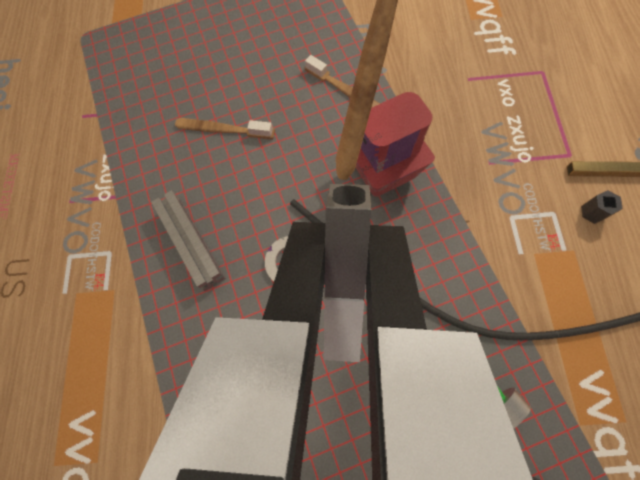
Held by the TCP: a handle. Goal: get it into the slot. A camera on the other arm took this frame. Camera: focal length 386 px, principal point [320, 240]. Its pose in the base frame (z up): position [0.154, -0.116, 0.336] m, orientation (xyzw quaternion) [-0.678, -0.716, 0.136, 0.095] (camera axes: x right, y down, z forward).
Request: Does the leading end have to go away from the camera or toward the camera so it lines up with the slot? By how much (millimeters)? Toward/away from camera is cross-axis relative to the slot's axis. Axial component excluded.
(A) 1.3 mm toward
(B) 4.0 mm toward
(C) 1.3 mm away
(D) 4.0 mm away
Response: D
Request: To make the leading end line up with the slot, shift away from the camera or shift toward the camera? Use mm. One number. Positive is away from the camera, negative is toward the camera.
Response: 4.0
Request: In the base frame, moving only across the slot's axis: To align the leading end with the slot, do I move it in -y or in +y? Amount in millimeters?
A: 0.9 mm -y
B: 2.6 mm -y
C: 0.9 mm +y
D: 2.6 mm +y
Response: D
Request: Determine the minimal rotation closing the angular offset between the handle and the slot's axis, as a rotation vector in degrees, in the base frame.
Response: [9, 0, 8]
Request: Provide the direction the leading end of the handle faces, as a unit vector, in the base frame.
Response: [0.65, -0.21, -0.73]
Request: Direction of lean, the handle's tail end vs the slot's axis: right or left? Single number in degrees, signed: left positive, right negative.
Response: -12
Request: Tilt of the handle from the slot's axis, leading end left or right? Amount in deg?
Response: left, 12°
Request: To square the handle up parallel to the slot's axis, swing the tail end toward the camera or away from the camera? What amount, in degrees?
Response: 0°
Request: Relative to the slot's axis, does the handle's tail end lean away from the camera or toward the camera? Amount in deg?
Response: 0°
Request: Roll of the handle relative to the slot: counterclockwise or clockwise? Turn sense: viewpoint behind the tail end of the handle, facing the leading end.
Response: counterclockwise
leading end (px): [341, 175]
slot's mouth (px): [349, 195]
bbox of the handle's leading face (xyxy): [336, 171, 347, 180]
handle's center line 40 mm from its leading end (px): [376, 39]
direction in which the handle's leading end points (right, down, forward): [-0.21, 0.84, 0.49]
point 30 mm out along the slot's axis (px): [353, 103]
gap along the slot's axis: 8.3 mm
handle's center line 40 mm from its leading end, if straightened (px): [346, 35]
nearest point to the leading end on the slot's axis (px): [350, 171]
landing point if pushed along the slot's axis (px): [340, 199]
